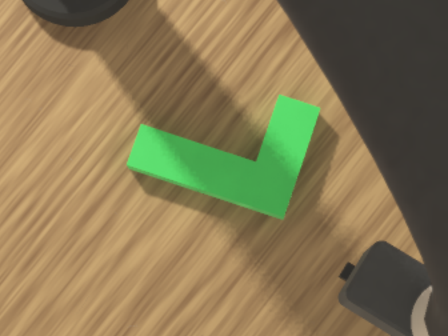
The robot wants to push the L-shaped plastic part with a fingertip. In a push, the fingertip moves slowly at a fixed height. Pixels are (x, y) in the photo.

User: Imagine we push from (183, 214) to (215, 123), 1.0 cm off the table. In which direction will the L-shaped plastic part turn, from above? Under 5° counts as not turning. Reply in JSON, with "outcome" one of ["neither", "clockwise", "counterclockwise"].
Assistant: {"outcome": "clockwise"}
